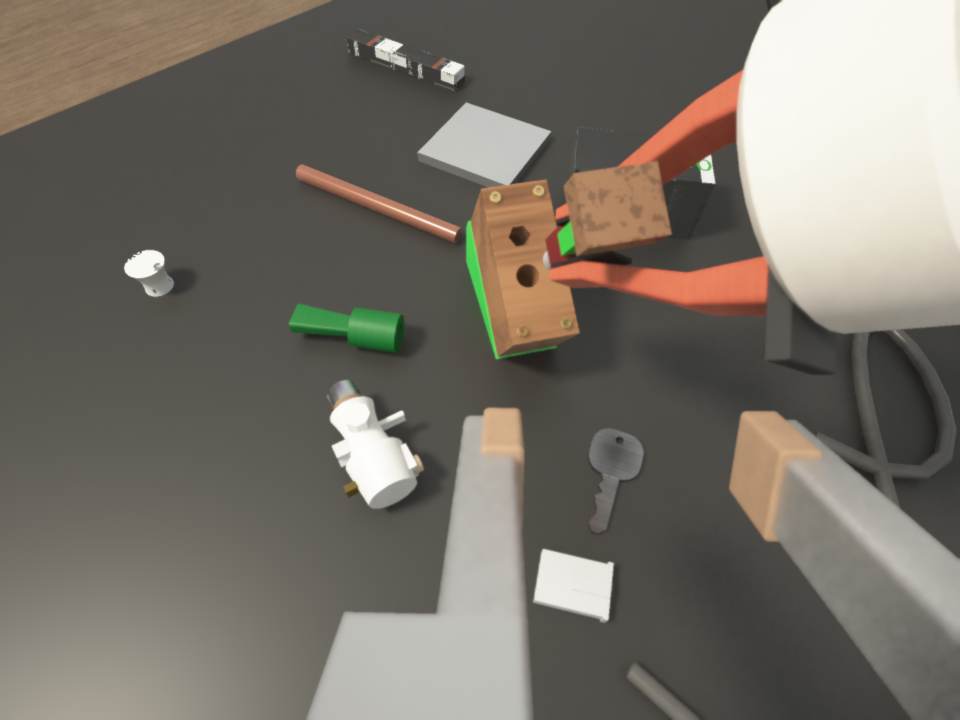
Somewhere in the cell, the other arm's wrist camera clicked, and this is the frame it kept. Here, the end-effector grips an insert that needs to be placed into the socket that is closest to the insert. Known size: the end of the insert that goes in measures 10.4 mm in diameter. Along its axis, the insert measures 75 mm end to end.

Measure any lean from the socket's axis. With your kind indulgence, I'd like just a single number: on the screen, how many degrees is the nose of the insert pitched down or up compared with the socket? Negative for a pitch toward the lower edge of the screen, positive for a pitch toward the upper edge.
+4°

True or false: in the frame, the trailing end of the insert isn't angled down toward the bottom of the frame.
False

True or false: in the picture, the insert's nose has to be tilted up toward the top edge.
False

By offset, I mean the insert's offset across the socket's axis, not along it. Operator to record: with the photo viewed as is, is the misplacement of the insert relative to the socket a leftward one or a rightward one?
Rightward
